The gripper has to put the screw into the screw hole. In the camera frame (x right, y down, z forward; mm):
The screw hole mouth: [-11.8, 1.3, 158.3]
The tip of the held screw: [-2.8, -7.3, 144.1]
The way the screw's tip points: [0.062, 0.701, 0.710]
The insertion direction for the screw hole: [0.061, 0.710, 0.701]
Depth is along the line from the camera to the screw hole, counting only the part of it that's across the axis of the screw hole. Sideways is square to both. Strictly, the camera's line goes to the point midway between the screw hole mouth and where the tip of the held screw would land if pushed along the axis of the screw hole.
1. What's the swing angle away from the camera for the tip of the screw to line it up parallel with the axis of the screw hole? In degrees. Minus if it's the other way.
-1

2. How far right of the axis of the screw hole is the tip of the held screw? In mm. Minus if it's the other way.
9.4

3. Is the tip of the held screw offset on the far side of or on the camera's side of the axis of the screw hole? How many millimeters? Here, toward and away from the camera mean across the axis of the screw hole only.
5.2 mm to the camera's side
